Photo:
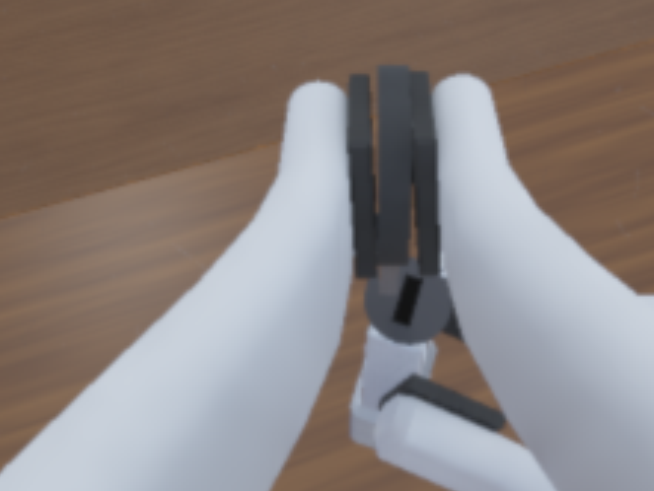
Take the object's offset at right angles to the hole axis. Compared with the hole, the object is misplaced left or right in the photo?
Left
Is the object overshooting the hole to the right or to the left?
left
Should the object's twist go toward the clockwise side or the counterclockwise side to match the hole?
clockwise
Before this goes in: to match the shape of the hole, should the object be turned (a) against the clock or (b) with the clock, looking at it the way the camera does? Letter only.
b
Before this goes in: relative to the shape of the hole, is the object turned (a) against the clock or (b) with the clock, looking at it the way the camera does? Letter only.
a
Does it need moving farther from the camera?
No.
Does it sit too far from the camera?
Yes.
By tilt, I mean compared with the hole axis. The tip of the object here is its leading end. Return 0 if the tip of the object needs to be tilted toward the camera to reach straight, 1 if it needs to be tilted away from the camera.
0
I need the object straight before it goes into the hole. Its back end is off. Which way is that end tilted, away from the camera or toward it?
Toward the camera.
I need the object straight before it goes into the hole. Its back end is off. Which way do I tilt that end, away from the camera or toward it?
Away from the camera.
